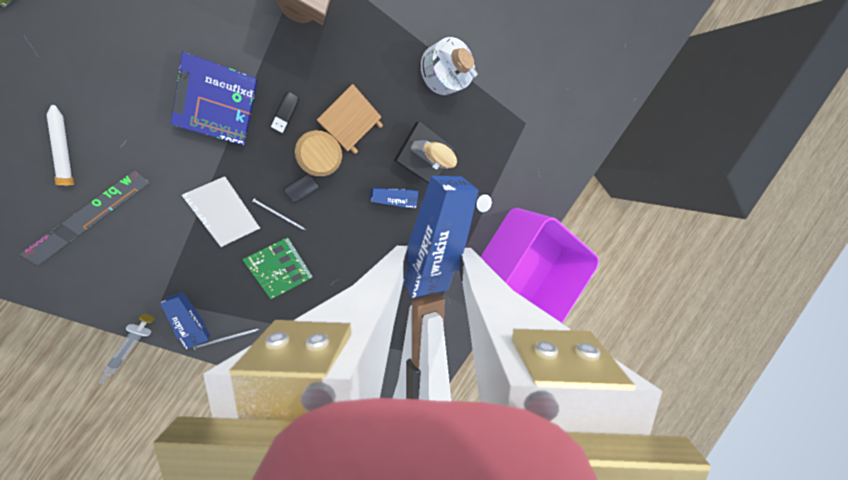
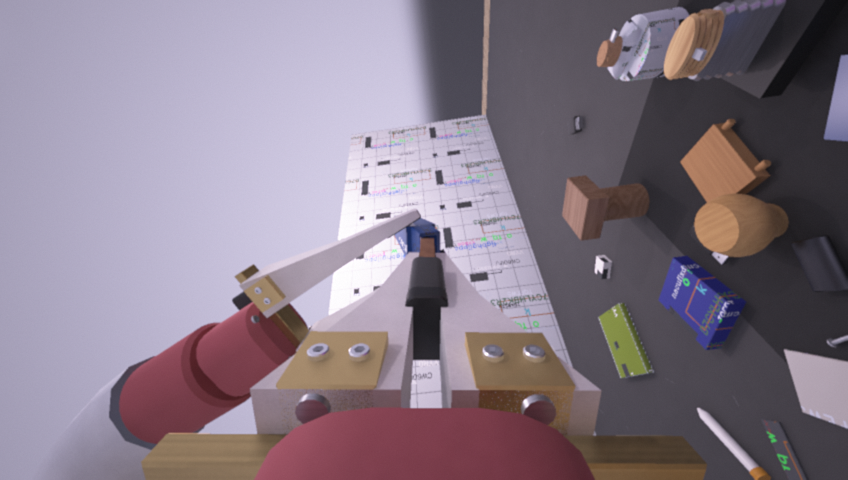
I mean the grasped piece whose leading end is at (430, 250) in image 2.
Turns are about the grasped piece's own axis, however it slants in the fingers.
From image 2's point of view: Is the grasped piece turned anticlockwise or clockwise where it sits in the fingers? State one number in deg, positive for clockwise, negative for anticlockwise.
30
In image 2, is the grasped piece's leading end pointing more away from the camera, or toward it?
toward
